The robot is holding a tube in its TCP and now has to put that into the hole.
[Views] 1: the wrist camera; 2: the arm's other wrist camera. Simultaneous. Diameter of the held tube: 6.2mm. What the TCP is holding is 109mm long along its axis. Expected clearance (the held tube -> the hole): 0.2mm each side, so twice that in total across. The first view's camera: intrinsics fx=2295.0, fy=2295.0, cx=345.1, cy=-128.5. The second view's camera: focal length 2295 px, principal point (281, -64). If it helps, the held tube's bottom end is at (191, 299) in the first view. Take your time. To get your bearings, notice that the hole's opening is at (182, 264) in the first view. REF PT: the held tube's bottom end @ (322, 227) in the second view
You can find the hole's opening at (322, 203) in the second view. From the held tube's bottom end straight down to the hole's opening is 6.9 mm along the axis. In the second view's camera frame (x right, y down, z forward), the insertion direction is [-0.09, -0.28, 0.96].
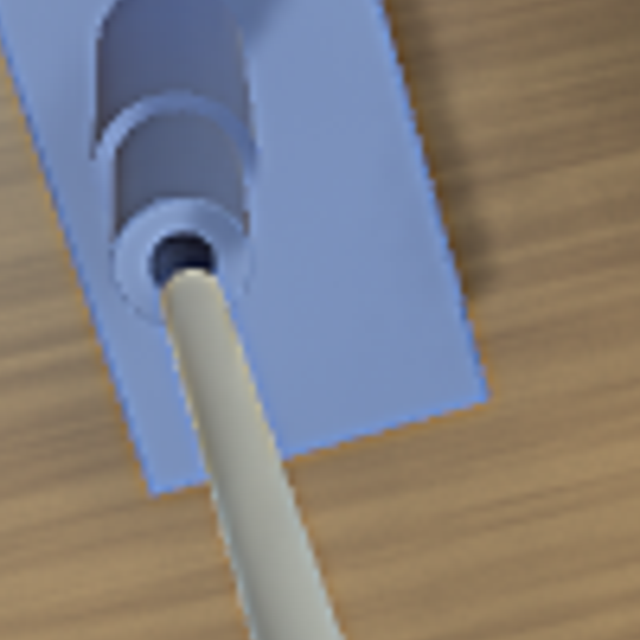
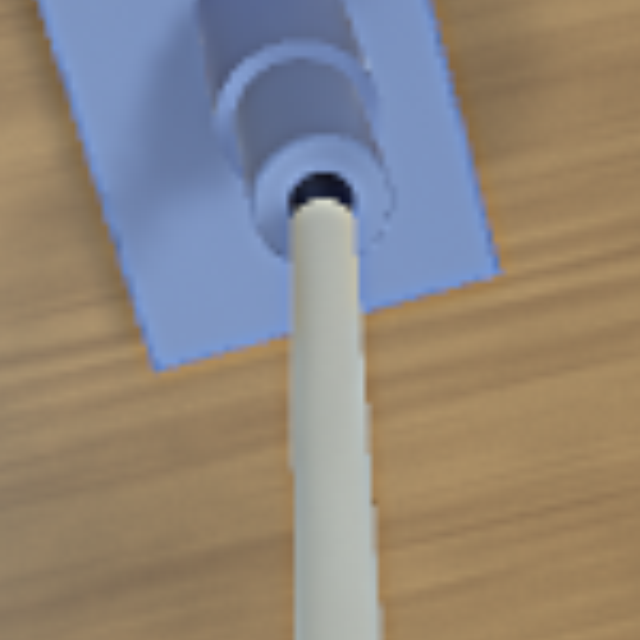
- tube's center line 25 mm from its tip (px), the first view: (226, 411)
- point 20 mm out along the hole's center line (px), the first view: (187, 360)
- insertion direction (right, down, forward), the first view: [-0.09, -0.28, 0.96]
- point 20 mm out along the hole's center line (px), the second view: (346, 288)
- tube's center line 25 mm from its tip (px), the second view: (327, 360)
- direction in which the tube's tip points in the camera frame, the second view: [0.00, -0.34, 0.94]
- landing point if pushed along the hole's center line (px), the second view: (315, 199)
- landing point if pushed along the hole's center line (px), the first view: (189, 268)
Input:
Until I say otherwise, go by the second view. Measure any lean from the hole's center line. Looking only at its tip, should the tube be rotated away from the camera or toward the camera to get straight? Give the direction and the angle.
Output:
Away from the camera, 2°
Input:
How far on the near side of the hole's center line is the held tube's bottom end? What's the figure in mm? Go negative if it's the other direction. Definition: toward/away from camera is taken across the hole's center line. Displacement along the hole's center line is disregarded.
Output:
0.6
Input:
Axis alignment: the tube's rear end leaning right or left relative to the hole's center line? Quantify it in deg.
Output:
6 degrees left
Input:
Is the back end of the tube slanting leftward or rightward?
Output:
It slants leftward.
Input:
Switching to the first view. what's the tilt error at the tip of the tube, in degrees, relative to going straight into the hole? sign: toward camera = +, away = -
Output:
-4°
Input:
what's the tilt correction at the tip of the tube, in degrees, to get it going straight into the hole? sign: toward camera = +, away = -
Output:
+4°
